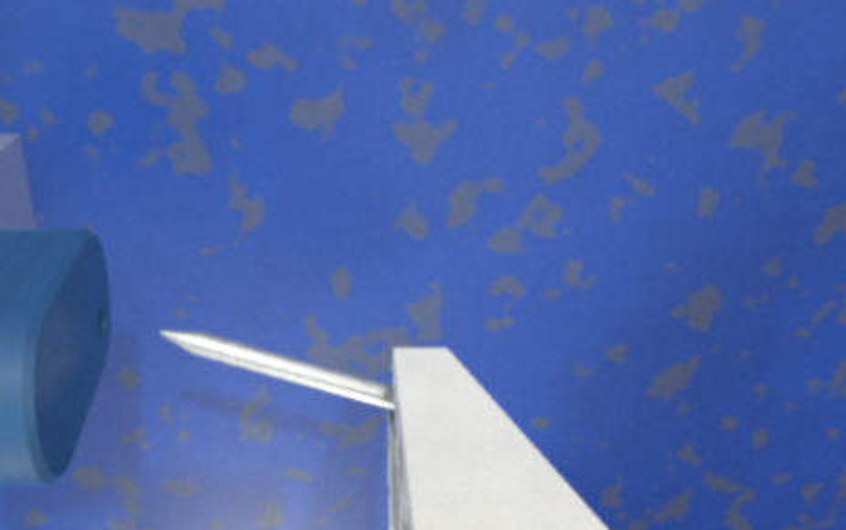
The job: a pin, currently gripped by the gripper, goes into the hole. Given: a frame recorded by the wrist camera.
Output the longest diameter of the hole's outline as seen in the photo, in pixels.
29
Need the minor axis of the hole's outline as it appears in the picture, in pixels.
6
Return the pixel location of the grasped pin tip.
(160, 332)
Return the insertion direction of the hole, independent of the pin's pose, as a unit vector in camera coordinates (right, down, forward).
[-1.00, 0.02, -0.04]
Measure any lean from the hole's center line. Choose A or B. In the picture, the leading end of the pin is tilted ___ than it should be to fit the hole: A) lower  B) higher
B
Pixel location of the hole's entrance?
(101, 322)
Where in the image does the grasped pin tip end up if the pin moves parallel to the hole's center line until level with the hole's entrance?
(113, 333)
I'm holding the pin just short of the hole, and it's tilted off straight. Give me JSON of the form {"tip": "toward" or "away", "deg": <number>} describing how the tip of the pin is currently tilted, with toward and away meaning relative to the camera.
{"tip": "toward", "deg": 10.0}
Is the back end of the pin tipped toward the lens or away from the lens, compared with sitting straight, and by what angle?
Away from the lens, 10.0°
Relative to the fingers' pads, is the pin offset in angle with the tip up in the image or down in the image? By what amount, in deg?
19.9° up
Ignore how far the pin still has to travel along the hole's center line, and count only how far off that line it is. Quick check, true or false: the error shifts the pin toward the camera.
False
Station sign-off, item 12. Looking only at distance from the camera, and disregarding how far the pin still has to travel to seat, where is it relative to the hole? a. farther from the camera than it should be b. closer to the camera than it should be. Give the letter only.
a
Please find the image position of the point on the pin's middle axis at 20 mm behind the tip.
(270, 363)
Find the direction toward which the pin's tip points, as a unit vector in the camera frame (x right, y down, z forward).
[-0.94, -0.28, -0.21]
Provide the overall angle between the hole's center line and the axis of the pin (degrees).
19.9
